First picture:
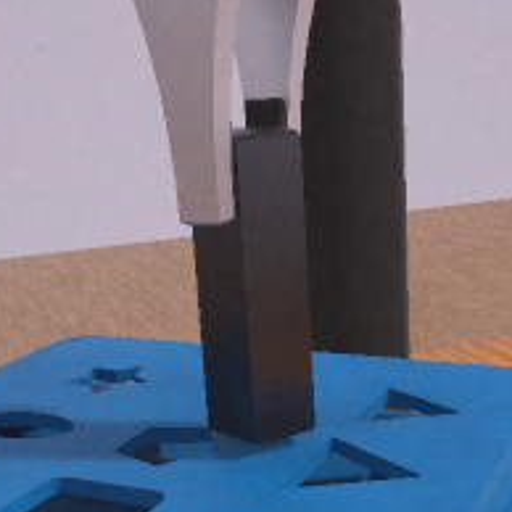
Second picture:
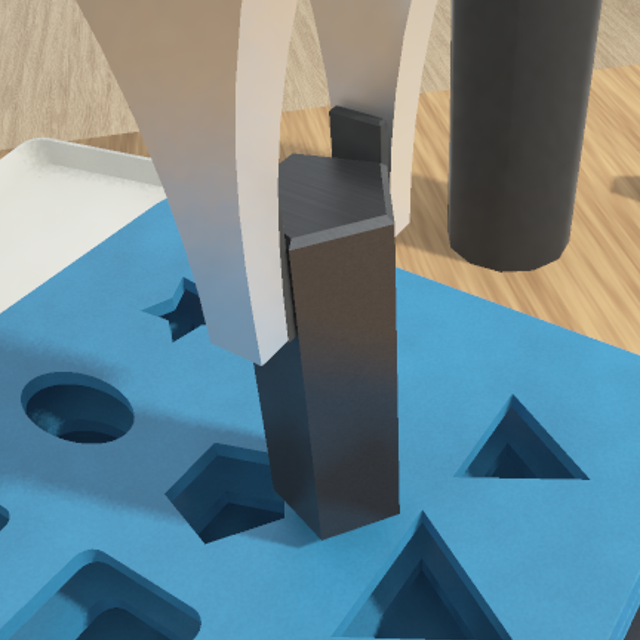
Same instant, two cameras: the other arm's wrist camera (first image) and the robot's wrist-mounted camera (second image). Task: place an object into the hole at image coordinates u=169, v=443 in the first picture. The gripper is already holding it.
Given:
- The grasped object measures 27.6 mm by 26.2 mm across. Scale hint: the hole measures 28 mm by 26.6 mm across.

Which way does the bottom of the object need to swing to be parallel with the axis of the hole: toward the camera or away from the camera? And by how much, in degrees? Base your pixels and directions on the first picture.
0°

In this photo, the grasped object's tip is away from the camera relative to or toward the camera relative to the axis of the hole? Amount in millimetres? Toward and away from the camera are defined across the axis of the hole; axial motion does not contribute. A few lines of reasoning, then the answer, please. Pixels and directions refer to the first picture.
The first picture: bottom at (264, 425), hole at (169, 443)
The second picture: bottom at (341, 488), hole at (230, 489)
Let g be the gap along the axis, d the offset away from the first picture's camera, and s the offset to the right in the first picture
s ≈ 24.9 mm
In the first picture it looks 2.1 mm out along the axis: 0.93 g + 0.36 d - 0.02 s = 2.1
In the second picture it looks -5.3 mm out along the axis: 0.64 g + 0.73 d - 0.25 s = -5.3
Solving: g = 3.5 mm, d = -1.8 mm
Answer: Toward, 1.8 mm

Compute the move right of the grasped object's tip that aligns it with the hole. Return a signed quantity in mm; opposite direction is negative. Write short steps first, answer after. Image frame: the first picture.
Bottom at (264, 425), hole at (169, 443)
Gap along the axis ≈ 3.5 mm
Pushed straight in, it lands at (265, 438)
Its miss has a component of 95.8 px right
Scale that way ≈ 3.85 px/mm
Offset = 95.8 / 3.85 = 24.9 mm
Answer: -24.9
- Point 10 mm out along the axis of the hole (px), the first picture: (166, 407)
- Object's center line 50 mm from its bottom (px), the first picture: (251, 234)
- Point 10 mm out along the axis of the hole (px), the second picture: (224, 459)
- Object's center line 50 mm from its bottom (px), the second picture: (327, 311)
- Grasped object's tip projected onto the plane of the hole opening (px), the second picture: (342, 498)

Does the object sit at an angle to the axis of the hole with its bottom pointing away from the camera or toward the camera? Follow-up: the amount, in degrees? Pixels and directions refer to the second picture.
0°
